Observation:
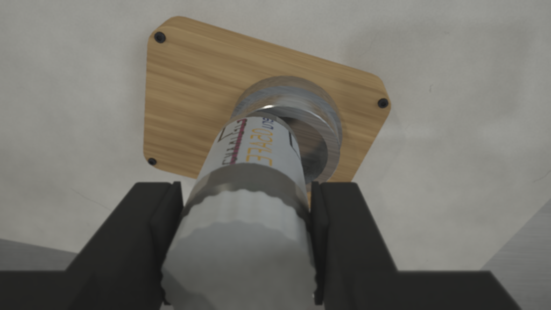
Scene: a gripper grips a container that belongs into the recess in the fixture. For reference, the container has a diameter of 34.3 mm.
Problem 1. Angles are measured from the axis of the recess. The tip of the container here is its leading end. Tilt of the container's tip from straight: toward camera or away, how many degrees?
Away, 14°

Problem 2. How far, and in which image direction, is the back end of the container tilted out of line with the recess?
3° to the right

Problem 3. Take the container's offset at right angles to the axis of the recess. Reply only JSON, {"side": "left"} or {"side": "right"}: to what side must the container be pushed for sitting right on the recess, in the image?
{"side": "right"}

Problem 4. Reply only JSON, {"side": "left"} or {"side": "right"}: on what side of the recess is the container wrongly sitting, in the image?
{"side": "left"}

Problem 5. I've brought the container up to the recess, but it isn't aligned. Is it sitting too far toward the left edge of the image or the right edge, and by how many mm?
The left edge, 11.0 mm

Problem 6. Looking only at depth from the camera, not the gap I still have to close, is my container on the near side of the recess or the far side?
It's on the near side.

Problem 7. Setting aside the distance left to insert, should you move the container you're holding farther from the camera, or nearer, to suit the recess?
Farther
